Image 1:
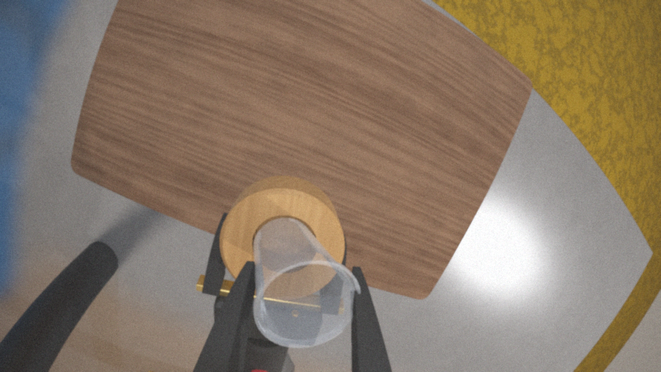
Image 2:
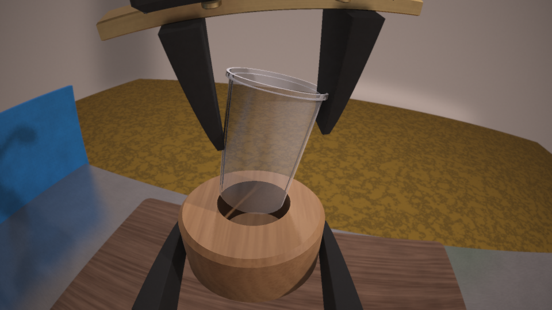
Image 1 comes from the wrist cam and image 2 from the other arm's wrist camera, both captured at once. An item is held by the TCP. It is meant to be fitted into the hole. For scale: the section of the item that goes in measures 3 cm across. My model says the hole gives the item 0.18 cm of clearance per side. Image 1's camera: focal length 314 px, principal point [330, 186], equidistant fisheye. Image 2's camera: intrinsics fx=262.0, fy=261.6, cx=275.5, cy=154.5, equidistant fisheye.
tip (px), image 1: [283, 245]
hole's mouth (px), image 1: [284, 245]
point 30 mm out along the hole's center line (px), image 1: [282, 277]
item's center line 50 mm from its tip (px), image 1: [307, 305]
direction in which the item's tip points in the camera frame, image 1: [-0.31, -0.27, 0.91]
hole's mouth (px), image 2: [253, 200]
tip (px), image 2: [251, 193]
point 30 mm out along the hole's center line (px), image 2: [252, 140]
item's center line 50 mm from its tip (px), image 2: [277, 84]
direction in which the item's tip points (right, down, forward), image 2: [-0.23, 0.89, 0.40]
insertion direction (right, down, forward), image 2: [-0.03, 0.89, 0.46]
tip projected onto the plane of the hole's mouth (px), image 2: [252, 198]
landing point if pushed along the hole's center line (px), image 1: [283, 242]

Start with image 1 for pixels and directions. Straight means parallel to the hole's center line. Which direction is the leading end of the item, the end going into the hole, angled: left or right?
left

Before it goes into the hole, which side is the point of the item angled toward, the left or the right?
It's angled toward the left.

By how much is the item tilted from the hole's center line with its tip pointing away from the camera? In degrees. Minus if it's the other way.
1

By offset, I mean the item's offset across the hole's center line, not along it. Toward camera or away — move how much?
1.5 mm away from the camera.

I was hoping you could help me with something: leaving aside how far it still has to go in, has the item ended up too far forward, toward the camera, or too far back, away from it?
forward

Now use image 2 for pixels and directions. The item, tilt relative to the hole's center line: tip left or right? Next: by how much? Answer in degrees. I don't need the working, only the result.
left, 12°

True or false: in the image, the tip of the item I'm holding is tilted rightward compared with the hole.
False
